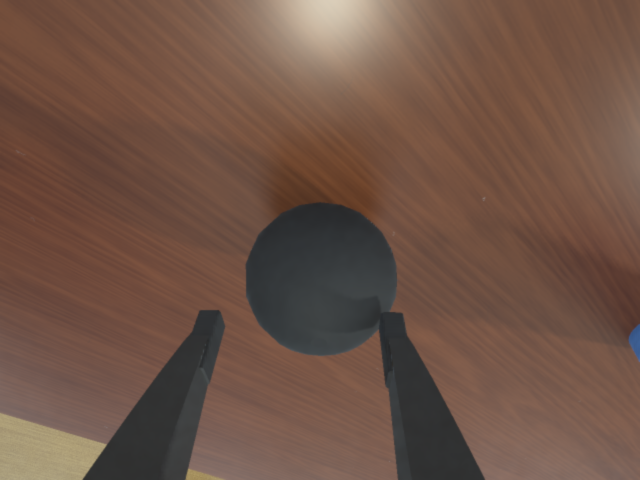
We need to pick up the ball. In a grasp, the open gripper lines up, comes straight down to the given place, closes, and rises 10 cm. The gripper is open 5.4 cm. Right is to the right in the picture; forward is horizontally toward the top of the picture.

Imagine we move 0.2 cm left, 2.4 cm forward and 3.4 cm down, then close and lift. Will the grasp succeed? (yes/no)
no
